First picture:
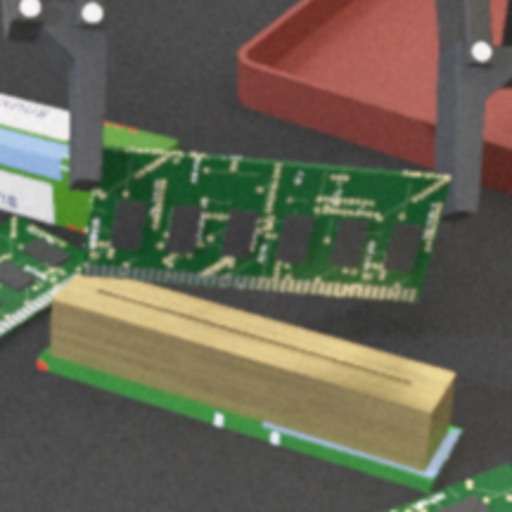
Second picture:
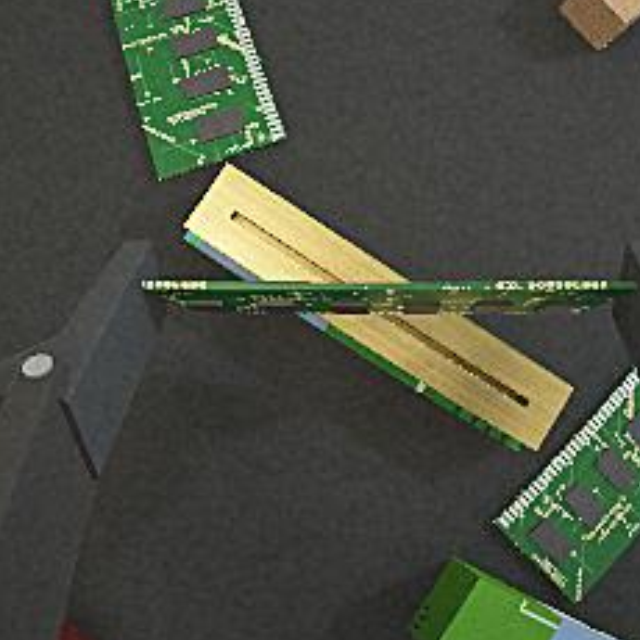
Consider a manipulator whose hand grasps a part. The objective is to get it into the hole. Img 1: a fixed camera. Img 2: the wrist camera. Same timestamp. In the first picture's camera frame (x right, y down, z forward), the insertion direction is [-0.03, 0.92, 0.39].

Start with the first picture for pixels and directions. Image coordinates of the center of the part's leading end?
(251, 288)

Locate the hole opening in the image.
(248, 334)

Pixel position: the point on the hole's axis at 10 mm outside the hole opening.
(250, 300)

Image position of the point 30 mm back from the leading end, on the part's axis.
(273, 188)

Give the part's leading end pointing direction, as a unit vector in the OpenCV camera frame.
[-0.16, 0.88, 0.46]

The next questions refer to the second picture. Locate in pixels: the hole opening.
(382, 312)

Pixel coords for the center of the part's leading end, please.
(389, 310)

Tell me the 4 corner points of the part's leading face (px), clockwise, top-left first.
(207, 305), (571, 305), (571, 312), (207, 312)

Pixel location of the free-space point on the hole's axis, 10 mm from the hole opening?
(387, 311)

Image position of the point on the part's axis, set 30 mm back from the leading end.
(389, 292)

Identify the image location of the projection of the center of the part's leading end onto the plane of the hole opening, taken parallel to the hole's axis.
(382, 311)

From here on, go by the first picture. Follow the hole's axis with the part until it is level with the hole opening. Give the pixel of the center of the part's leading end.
(248, 334)

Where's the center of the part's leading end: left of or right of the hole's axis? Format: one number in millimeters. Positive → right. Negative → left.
-0.1

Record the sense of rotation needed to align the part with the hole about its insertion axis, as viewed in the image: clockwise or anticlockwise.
clockwise

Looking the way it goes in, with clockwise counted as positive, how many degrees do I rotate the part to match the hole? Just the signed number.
+32

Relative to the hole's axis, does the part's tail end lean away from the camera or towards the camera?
Towards

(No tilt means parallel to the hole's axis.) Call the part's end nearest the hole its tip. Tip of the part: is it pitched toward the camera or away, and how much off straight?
Away, 4°

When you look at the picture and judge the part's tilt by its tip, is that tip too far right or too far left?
The tip is too far left.

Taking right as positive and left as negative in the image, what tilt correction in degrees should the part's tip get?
8°

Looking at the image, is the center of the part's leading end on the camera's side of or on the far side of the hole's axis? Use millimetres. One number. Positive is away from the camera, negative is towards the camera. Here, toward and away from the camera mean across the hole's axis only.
-0.1

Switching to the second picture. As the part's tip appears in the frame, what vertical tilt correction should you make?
Tip tilted up

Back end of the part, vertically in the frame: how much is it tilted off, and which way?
5°, up

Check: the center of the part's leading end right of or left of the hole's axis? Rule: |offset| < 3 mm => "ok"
ok

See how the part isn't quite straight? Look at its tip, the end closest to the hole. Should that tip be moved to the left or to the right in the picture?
Left
